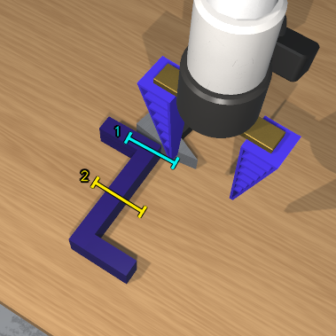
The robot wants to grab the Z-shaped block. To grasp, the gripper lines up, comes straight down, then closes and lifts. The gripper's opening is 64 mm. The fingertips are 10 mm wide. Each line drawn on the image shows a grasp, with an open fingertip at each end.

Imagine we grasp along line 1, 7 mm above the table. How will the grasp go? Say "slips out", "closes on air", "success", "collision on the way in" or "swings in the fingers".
collision on the way in
